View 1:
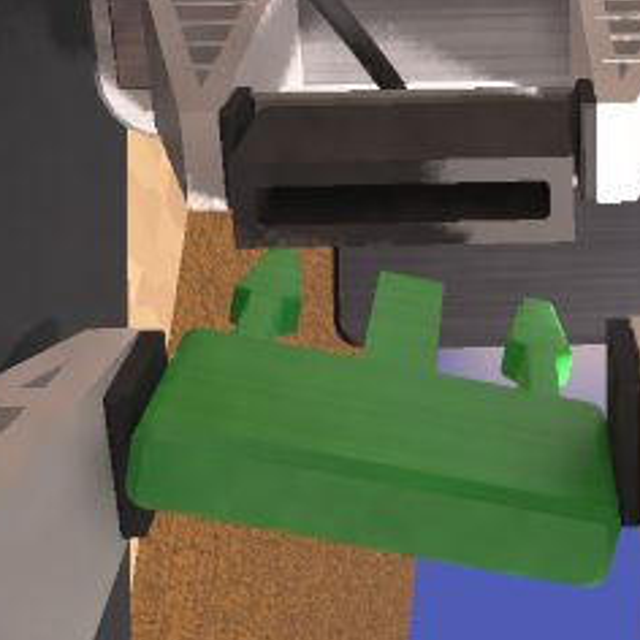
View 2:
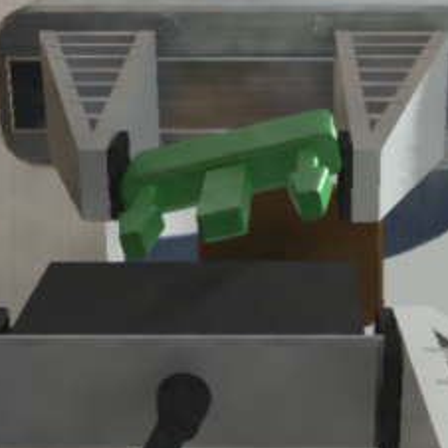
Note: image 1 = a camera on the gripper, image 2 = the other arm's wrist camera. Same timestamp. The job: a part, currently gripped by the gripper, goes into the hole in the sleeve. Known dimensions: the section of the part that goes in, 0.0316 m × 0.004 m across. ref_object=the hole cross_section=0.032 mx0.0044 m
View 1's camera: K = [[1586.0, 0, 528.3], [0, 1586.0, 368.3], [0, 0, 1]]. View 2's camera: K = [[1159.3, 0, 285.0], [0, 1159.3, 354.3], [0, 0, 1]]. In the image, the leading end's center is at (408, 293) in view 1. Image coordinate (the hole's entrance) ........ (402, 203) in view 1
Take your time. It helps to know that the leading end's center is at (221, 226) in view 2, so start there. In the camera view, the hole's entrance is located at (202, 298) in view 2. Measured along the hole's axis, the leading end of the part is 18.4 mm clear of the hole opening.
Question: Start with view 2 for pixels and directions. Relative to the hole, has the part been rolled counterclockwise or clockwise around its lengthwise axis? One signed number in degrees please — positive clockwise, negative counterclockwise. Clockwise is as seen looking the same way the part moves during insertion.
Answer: +13.3
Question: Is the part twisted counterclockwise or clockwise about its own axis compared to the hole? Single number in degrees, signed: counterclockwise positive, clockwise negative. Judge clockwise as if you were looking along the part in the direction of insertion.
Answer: -13.3
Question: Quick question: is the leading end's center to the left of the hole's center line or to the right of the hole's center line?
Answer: right
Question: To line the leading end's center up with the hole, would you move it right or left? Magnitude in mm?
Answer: 1 mm left
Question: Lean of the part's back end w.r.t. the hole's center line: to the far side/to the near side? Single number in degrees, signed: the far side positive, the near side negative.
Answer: 0.0
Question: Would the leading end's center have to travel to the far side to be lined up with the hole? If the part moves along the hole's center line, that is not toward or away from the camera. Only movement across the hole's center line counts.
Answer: yes
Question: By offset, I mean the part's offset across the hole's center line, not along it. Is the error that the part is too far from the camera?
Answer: No
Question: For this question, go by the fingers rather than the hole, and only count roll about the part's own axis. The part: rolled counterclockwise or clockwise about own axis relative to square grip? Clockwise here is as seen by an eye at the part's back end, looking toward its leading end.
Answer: clockwise
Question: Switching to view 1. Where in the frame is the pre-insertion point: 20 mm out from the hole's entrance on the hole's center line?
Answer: (391, 262)
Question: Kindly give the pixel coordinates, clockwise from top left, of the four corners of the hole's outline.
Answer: (253, 186), (550, 180), (550, 219), (256, 226)
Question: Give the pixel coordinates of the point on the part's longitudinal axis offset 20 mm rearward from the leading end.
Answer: (396, 371)
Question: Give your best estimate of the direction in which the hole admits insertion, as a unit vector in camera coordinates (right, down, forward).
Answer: [-0.02, -0.38, 0.92]
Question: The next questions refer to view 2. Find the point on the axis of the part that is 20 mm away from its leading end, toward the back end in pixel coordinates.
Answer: (227, 188)
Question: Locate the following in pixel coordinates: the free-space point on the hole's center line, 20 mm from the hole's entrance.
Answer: (212, 249)
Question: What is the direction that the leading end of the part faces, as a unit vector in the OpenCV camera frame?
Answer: [0.00, 0.39, -0.92]
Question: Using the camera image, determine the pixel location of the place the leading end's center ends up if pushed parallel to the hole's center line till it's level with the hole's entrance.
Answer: (213, 269)
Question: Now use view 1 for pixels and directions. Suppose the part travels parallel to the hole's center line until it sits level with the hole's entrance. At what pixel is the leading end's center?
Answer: (417, 236)
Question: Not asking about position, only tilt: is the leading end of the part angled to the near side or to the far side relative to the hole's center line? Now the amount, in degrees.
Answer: 0.0°
